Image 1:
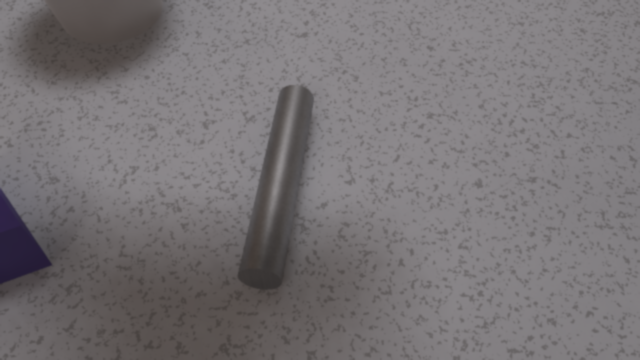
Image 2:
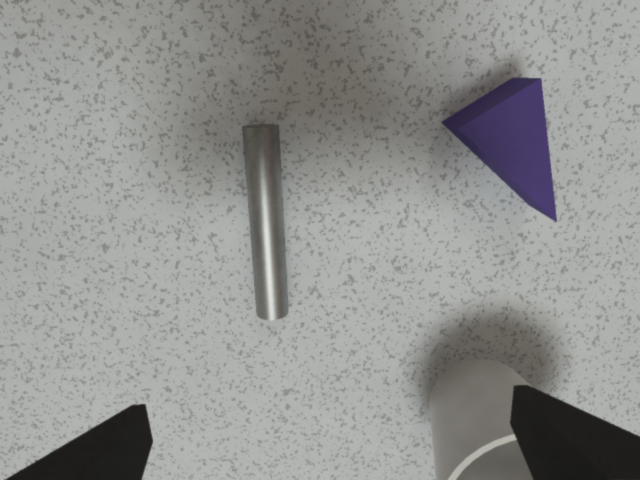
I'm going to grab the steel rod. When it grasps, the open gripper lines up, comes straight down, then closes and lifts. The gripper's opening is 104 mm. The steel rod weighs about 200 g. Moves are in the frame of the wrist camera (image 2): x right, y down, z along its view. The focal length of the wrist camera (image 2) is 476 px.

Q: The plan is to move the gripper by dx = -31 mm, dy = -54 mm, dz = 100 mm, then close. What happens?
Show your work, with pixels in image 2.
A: Open fingertips: (158, 238) and (367, 227)
Their height above the table: 22 mm
Way in: clear.
Between the pads: nothing. They close 4 mm short of it.
Answer: The fingers miss it, and close on air.

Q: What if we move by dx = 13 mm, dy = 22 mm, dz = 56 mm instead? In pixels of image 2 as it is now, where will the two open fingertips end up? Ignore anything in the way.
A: (231, 423) and (488, 410)

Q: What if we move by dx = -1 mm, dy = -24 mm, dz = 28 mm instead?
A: (177, 322) and (477, 306)

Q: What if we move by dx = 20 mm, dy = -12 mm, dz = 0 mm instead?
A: (218, 380) and (580, 362)
